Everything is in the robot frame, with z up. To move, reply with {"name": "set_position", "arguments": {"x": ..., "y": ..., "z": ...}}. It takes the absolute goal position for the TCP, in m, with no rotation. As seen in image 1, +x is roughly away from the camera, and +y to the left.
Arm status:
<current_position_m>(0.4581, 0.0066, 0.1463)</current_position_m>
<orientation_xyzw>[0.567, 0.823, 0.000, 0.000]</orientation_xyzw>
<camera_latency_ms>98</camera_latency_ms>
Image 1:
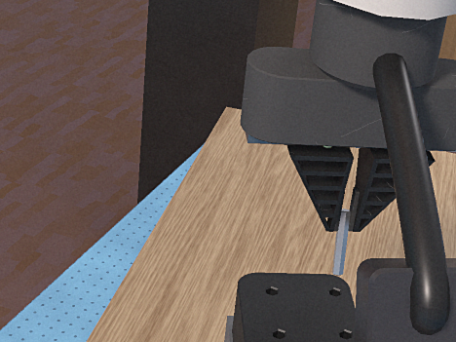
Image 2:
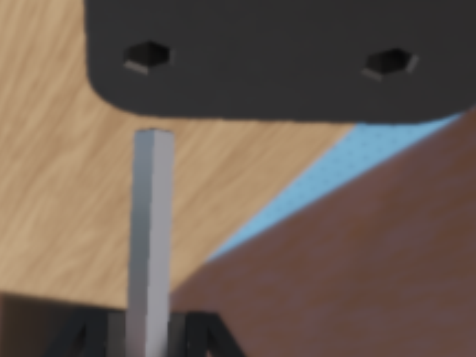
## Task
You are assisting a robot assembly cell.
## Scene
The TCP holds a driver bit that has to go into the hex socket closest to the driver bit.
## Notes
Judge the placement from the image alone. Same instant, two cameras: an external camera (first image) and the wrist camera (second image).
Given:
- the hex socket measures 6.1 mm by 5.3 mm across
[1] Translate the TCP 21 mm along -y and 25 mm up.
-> {"name": "set_position", "arguments": {"x": 0.4581, "y": -0.0144, "z": 0.1713}}
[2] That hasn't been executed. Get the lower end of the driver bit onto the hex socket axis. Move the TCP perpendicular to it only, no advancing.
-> {"name": "set_position", "arguments": {"x": 0.4597, "y": 0.0063, "z": 0.1463}}
